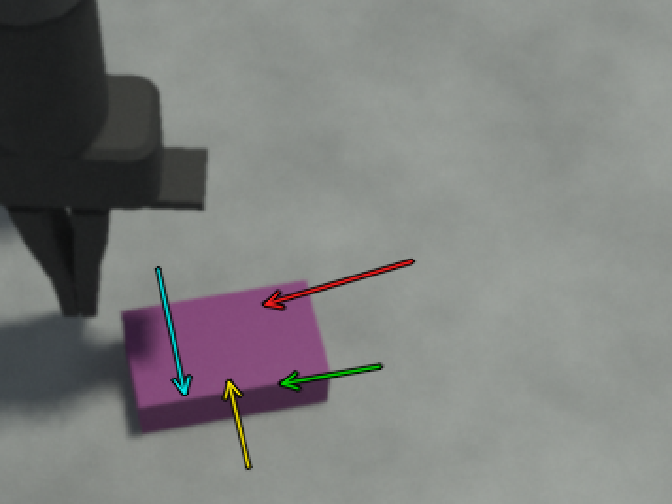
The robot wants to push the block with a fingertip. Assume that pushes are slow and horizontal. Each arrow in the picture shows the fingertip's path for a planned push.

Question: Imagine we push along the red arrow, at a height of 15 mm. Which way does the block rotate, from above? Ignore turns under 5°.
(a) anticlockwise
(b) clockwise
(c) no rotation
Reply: a
